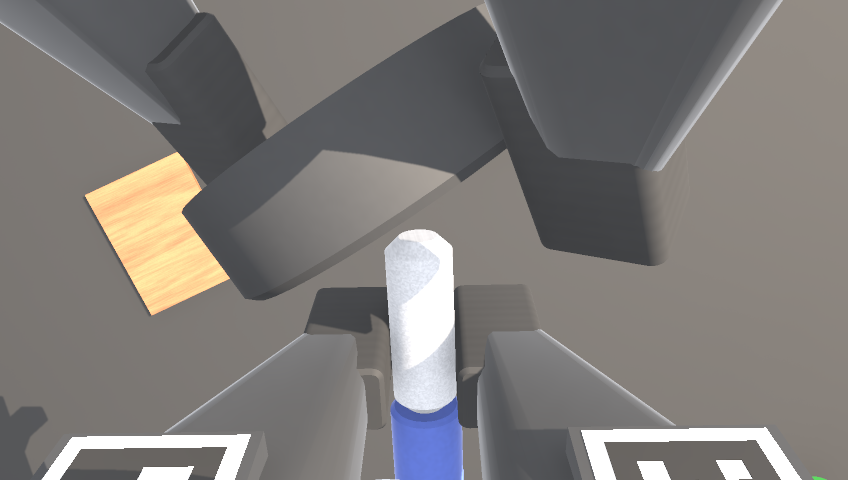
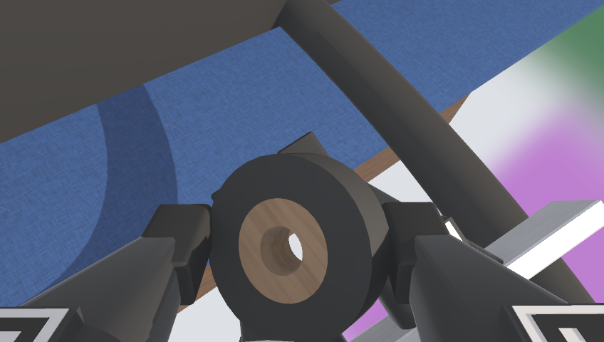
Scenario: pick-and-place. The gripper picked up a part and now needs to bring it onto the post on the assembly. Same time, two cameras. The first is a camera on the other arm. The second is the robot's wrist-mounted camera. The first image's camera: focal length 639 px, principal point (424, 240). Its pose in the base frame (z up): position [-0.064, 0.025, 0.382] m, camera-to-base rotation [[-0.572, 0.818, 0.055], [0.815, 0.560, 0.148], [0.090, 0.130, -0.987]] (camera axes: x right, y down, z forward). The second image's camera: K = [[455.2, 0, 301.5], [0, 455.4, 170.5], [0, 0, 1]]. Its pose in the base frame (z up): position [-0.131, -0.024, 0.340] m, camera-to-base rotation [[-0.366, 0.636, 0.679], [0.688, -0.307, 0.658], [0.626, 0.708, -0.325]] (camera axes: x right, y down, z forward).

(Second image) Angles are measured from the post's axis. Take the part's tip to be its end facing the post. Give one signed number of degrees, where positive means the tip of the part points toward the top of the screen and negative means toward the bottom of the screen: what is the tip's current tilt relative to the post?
11
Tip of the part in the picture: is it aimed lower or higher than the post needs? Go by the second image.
higher
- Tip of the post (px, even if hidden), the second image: (275, 183)
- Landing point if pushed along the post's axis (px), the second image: (308, 240)
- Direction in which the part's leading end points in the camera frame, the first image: [0.55, 0.82, 0.16]
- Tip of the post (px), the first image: (417, 235)
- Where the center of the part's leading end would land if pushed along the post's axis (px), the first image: (406, 282)
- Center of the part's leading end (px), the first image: (401, 198)
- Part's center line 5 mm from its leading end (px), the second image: (294, 245)
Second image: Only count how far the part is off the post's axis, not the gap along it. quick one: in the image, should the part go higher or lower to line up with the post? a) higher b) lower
a
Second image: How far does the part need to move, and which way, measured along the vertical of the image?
12.4 mm toward the top
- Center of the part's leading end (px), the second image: (308, 240)
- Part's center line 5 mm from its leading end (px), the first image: (372, 153)
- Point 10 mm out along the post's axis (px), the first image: (413, 153)
